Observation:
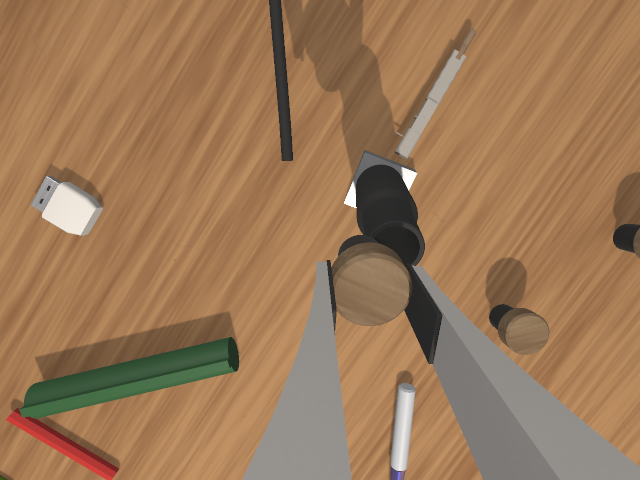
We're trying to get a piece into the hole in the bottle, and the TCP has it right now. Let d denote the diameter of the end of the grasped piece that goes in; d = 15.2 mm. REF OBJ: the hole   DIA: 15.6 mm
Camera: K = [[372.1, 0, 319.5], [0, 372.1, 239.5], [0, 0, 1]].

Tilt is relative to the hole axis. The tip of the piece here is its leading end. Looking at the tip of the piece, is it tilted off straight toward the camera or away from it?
Away
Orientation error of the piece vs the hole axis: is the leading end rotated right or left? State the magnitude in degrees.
left, 6°
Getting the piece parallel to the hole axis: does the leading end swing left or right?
right
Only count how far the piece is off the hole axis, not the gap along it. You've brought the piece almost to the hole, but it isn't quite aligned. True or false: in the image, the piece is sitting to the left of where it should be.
True
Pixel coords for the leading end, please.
(359,255)
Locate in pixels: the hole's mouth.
(395,248)
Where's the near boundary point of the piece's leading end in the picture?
(356,235)
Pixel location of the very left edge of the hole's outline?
(371,252)
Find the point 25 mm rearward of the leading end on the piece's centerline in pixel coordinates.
(371,292)
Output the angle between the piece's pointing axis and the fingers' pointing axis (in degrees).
0°
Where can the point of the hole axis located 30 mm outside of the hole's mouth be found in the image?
(408,298)
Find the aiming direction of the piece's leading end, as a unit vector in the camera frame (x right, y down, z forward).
[-0.02, -0.34, 0.94]
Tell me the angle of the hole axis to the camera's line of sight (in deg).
25°
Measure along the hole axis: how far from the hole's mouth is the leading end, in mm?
3 mm
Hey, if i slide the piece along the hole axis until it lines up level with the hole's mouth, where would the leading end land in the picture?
(359,251)
